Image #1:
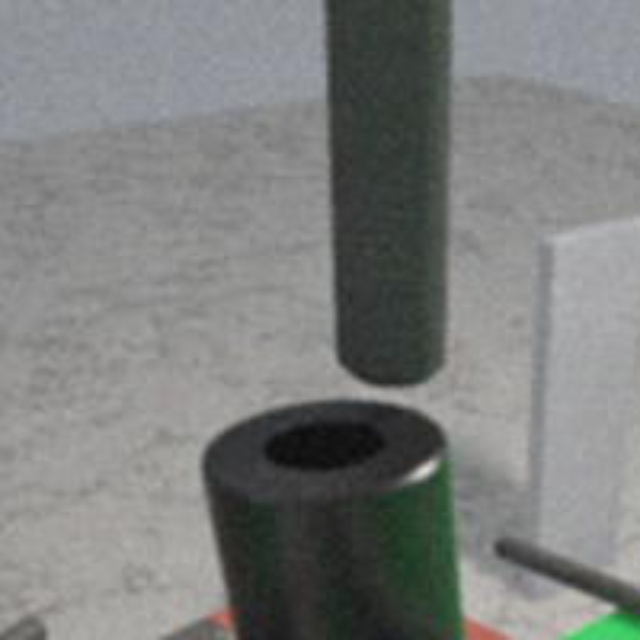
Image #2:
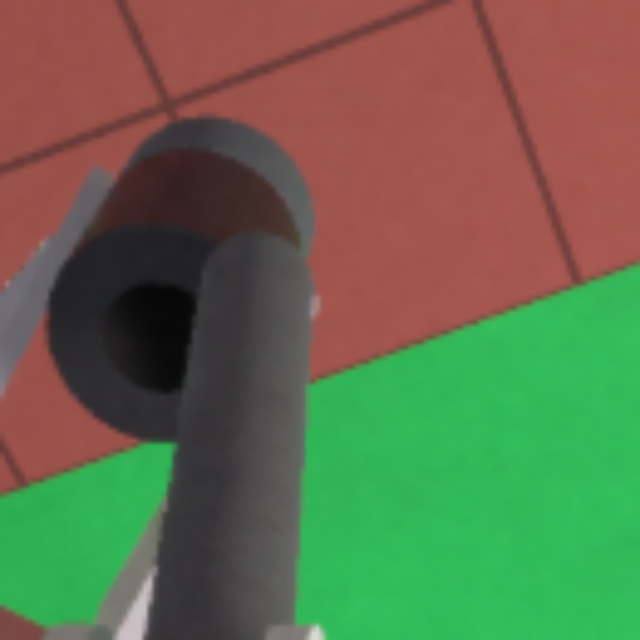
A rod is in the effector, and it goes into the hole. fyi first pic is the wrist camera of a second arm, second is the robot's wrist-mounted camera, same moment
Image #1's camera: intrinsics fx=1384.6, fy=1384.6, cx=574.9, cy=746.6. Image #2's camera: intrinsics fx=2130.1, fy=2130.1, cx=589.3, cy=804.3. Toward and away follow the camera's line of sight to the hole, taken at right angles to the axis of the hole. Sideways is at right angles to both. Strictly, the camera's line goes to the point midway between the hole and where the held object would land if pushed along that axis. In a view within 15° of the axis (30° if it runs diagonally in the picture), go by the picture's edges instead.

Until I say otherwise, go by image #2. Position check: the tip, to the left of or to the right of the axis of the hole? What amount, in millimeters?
Right, 5.9 mm
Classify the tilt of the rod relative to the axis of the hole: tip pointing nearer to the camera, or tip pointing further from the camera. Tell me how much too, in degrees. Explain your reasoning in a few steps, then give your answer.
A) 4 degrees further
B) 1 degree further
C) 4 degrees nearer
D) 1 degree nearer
If it were straight, the rod would be seen about 19° from end-on
It's seen about 23° from end-on
Its back end leans 23 - 19 = 4° further from the camera, so its tip points nearer to the camera
Answer: C
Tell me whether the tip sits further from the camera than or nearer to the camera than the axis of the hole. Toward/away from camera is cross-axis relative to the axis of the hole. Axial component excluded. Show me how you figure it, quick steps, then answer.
Image #2: tip at [258, 279], hole at [160, 338]
Image #1: tip at [391, 371], hole at [324, 445]
Let g be the gap along the axis, d the offset away from image #2's camera, and s the offset to the right in image #2
s ≈ 5.9 mm
In image #2 it looks -8.4 mm out along the axis: 0.37 g + 0.93 d - 0.04 s = -8.4
In image #1 it looks 5.7 mm out along the axis: 0.92 g - 0.4 d - 0.03 s = 5.7
Solving: g = 2.2 mm, d = -9.7 mm
Answer: Nearer
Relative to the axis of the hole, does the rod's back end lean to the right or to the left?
Right
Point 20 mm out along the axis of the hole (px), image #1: [289, 197]
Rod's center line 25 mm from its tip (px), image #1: [389, 66]
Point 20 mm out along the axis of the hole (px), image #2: [123, 420]
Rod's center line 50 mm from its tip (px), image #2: [227, 569]
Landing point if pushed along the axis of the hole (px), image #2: [261, 271]
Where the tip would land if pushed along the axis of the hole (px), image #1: [394, 395]
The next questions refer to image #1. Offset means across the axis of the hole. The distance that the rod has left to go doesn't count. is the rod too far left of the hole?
no
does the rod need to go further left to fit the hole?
yes
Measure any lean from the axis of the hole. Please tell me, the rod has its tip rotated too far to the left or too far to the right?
Too far to the left.
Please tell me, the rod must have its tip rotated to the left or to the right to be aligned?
To the right.
